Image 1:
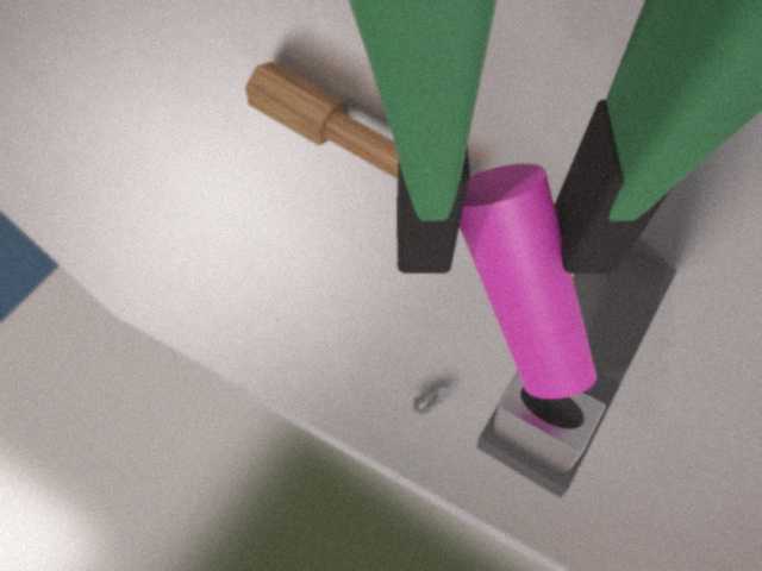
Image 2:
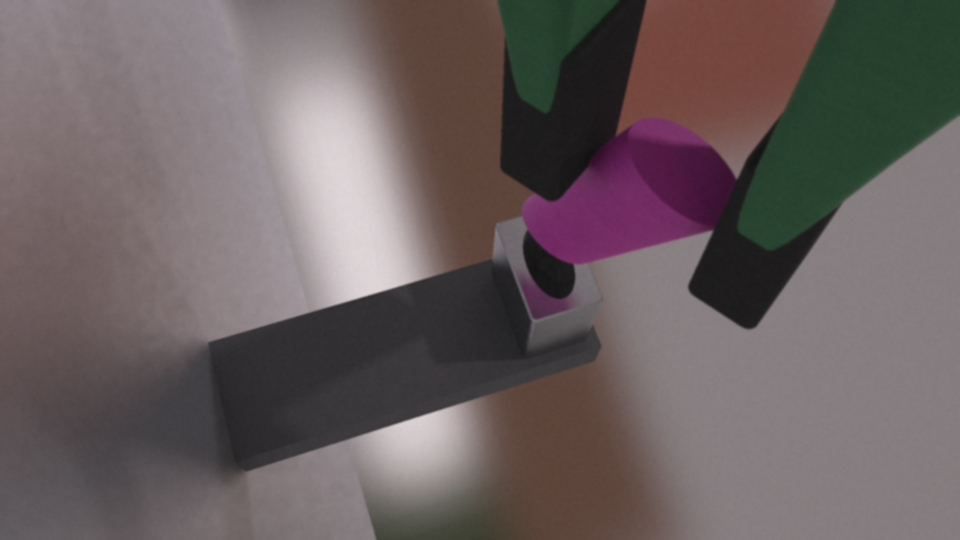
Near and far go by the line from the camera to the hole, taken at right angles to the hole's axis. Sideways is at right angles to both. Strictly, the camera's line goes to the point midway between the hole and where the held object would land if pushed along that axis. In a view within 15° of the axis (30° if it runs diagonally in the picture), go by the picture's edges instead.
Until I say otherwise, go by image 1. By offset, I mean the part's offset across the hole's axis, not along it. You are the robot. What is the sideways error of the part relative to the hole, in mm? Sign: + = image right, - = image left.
-0.8 mm
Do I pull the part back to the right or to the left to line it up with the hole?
right
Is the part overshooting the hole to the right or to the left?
left
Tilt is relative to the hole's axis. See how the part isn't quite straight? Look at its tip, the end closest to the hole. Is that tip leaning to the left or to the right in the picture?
Right
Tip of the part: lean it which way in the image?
Left
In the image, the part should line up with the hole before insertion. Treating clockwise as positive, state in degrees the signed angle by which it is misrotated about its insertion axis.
-33°
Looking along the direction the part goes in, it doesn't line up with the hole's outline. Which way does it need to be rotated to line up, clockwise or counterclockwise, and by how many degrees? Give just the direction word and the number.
clockwise 33
